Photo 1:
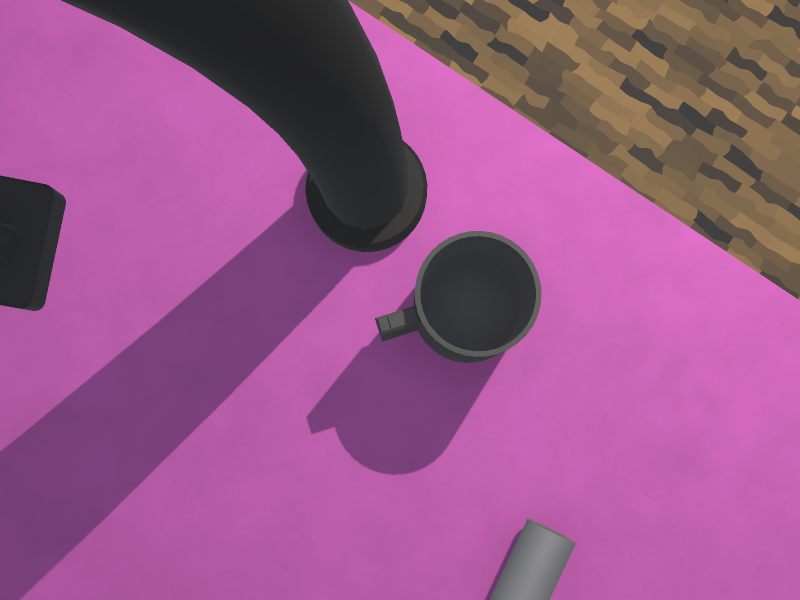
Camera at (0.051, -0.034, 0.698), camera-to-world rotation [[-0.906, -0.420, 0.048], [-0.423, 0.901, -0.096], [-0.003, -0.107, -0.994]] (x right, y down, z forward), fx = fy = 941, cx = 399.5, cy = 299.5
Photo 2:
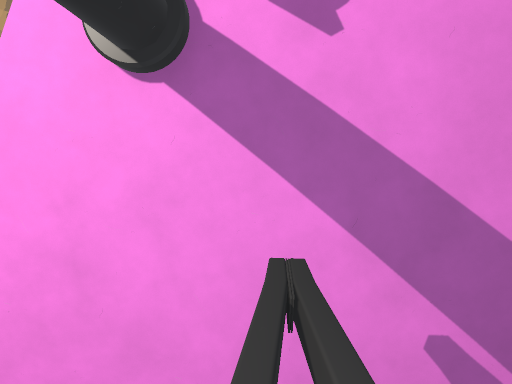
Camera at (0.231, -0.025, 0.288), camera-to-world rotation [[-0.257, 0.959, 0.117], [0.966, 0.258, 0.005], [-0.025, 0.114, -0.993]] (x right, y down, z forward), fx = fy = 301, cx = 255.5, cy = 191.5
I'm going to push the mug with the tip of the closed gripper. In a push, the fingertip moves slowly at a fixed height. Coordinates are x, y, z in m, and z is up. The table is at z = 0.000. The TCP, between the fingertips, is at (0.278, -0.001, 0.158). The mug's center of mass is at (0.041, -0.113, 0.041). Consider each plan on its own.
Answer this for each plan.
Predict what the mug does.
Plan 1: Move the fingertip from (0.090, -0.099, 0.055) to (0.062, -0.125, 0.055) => It slides, and turns clockwise by about 20° (seen from above).
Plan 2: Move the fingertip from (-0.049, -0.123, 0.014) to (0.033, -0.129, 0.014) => It slides, and turns counterclockwise by about 20° (seen from above).
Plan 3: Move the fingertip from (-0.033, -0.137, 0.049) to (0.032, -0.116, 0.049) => It slides along with almost no turn.
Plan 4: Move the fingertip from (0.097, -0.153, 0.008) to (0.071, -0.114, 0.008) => It slides, and turns counterclockwise by about 15° (seen from above).
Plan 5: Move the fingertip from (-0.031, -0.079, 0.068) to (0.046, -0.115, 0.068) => It slides along with almost no turn.
